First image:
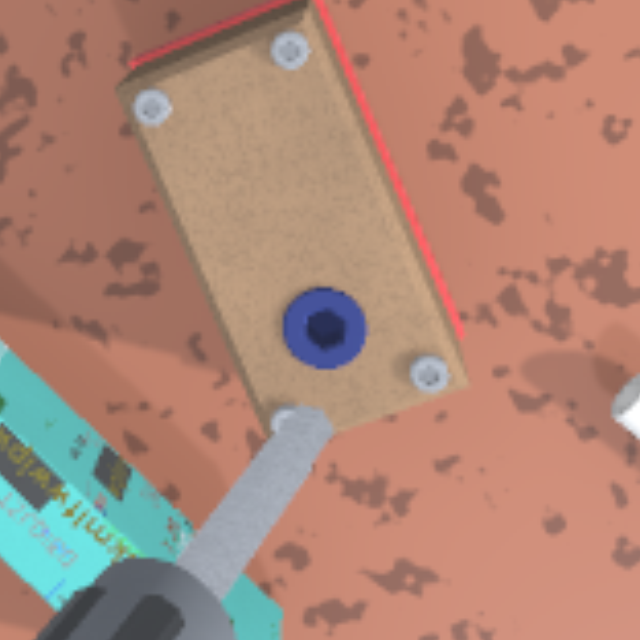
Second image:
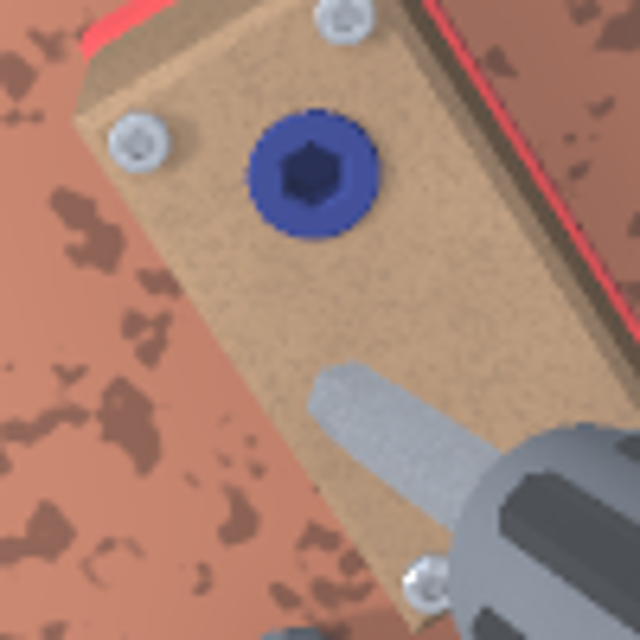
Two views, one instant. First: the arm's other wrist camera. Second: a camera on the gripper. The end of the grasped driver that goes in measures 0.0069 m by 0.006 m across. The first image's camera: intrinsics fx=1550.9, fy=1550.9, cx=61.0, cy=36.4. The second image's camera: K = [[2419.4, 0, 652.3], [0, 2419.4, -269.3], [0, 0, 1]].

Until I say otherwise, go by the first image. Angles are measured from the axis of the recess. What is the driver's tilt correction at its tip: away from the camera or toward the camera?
The tip needs 7.3° away from the camera.
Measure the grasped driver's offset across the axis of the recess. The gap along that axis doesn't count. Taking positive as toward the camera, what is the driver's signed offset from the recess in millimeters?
+3.2 mm
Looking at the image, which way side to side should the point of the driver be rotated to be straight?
Left
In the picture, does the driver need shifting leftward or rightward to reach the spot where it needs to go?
It needs shifting rightward.
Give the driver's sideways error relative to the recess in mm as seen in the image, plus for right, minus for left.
-1.3 mm
